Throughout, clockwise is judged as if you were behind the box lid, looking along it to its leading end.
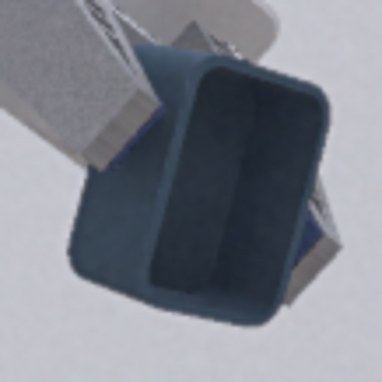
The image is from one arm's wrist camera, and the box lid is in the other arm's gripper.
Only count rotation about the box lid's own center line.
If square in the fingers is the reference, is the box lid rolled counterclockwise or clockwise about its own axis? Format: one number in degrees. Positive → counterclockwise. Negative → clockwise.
-19
